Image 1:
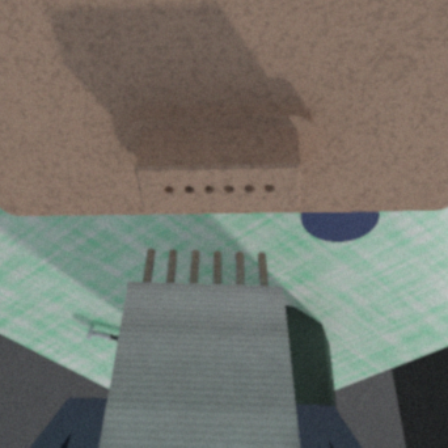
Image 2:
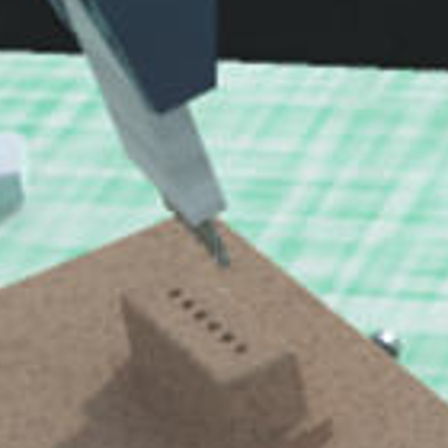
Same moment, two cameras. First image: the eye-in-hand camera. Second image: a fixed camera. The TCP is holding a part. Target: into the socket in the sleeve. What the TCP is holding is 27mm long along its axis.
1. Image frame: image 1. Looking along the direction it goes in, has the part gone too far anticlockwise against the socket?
No

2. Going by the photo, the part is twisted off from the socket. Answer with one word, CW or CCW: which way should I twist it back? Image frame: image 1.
CCW

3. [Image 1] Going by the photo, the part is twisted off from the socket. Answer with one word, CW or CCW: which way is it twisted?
CW

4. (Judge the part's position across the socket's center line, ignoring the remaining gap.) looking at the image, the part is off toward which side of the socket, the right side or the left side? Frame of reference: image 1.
the left side

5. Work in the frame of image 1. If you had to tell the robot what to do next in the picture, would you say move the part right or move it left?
I'd say move it right.

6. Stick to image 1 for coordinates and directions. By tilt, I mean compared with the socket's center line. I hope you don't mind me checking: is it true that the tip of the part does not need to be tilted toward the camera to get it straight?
No

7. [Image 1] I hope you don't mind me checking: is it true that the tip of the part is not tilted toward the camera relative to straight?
Yes

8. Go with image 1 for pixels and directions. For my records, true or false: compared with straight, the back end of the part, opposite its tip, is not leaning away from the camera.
True
